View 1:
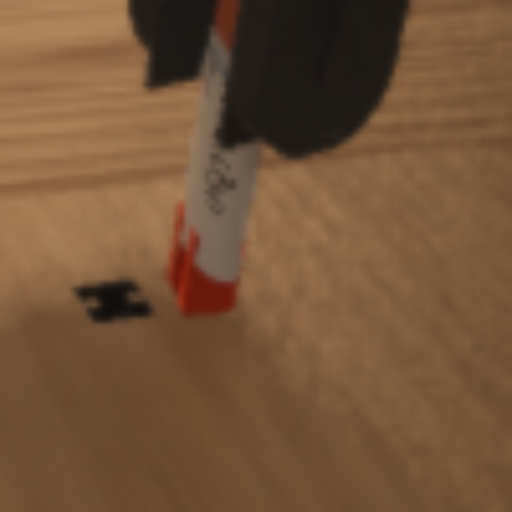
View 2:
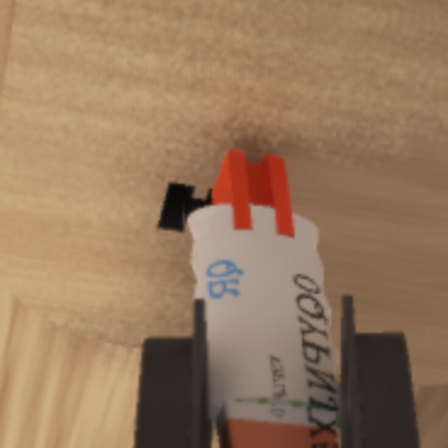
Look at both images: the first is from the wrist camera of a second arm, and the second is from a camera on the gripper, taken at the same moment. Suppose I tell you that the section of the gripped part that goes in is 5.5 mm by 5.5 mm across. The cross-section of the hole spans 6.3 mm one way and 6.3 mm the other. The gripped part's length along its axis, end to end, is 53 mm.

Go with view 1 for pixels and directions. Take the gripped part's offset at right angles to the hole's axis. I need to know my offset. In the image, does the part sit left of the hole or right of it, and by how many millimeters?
Right of it, 8.4 mm

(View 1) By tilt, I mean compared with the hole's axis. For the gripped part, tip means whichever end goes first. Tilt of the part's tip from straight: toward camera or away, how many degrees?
Away, 5°

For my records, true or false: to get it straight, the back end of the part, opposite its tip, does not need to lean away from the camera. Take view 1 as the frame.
False

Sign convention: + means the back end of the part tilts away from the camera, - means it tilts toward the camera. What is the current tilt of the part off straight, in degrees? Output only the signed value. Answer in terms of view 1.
-5

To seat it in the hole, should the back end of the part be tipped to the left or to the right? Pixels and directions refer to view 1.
left

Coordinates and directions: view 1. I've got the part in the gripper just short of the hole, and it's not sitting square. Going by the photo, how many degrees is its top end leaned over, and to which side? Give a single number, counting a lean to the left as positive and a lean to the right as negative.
-2°

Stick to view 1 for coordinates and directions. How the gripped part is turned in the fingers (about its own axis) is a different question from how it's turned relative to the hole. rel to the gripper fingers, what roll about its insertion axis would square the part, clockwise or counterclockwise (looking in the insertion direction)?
counterclockwise

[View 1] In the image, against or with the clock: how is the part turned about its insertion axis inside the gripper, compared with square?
with the clock

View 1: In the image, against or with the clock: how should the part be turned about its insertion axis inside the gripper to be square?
against the clock
